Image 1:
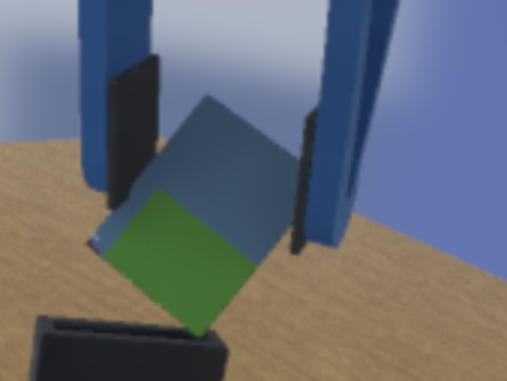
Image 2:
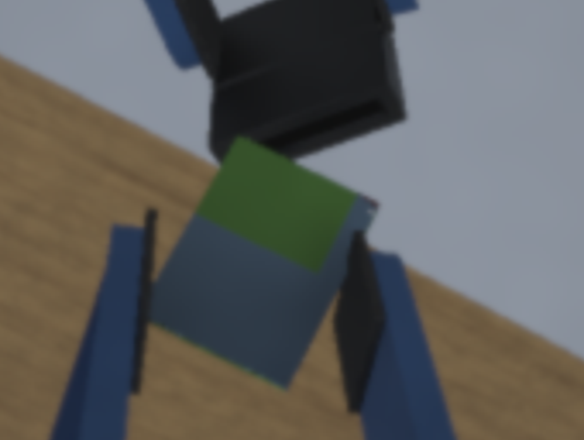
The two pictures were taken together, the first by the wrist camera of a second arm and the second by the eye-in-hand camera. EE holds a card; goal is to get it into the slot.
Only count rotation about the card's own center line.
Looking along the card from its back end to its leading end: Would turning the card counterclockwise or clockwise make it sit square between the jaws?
Clockwise
